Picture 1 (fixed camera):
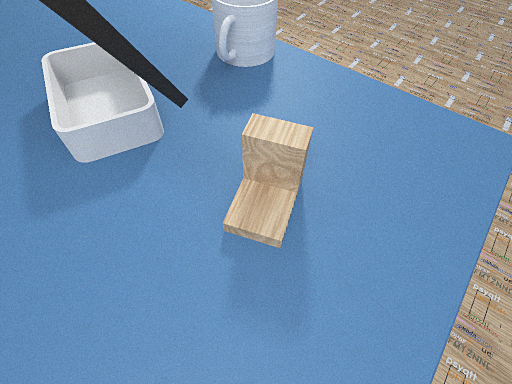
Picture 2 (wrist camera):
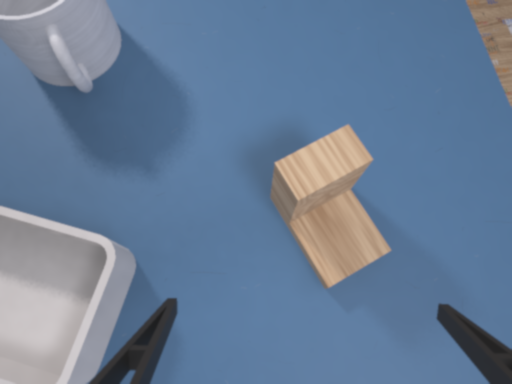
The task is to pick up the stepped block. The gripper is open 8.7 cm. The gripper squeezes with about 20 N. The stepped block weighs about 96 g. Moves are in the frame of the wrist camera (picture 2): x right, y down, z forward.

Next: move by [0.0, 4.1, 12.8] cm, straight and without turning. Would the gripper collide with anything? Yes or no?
No

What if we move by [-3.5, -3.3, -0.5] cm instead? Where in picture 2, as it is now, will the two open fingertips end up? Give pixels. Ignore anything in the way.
[65, 206] and [336, 212]

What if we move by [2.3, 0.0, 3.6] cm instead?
[248, 280] and [450, 284]

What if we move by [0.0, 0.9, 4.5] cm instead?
[197, 295] and [390, 299]

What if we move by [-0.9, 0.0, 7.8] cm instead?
[190, 262] and [352, 266]

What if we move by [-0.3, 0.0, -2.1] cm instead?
[149, 328] and [461, 335]

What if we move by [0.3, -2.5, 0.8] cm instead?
[189, 227] and [434, 232]
